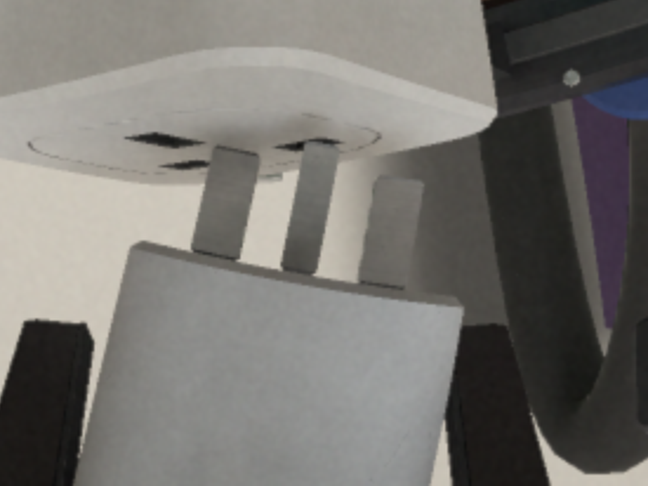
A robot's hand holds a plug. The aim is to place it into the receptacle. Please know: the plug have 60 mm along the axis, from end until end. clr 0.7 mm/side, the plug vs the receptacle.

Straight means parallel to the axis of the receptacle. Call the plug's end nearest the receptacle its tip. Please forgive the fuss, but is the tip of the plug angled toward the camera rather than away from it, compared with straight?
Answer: Yes

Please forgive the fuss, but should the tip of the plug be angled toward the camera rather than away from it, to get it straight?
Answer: No

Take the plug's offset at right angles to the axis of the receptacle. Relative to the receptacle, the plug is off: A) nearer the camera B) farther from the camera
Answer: A

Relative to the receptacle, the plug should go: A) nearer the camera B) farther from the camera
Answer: B

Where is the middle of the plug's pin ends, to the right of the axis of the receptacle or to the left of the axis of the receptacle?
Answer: right

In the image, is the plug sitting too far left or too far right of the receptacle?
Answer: Right

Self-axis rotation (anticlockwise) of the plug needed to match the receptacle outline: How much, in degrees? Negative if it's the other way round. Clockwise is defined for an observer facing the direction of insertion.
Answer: 36

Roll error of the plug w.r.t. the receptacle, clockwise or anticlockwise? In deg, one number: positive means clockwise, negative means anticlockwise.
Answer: 36

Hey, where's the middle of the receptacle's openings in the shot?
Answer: (203, 148)

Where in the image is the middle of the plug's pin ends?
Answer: (320, 156)

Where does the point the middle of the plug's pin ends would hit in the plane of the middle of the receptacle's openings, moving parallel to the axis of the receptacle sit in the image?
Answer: (318, 126)
